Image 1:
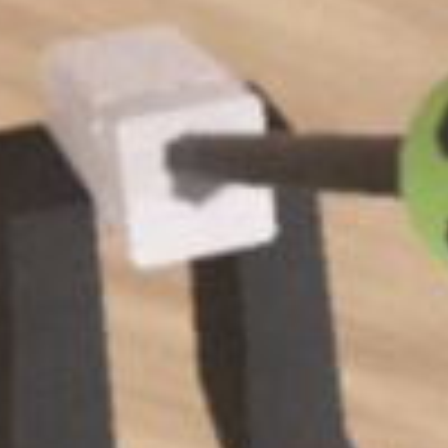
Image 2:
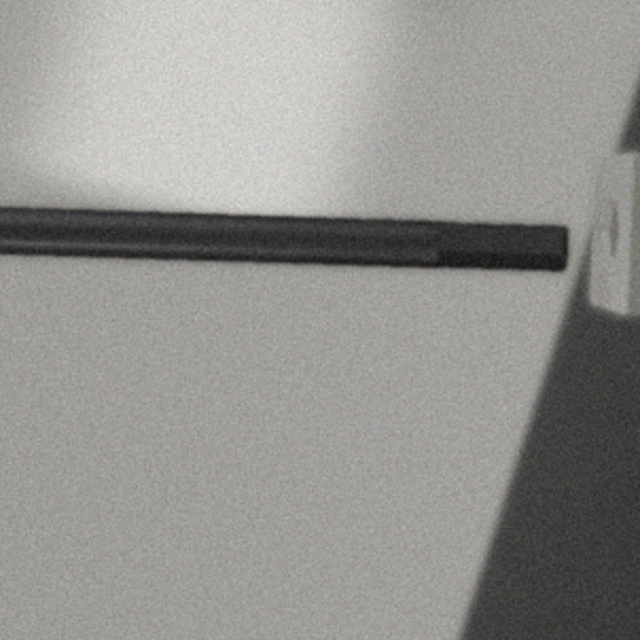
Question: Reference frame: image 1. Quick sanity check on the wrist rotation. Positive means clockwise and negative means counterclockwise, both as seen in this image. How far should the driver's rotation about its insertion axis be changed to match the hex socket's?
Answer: -12.0°
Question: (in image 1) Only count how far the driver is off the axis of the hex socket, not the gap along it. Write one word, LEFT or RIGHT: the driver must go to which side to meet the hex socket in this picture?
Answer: RIGHT
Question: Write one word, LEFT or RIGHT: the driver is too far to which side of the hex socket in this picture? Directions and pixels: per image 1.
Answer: LEFT
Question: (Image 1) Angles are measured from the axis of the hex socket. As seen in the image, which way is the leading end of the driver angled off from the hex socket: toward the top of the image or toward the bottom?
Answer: bottom
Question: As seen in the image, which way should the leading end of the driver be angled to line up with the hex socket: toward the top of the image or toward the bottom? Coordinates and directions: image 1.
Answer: top
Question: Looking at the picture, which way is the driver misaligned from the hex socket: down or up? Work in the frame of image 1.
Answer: Up
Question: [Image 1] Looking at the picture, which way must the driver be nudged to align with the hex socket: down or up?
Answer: Down
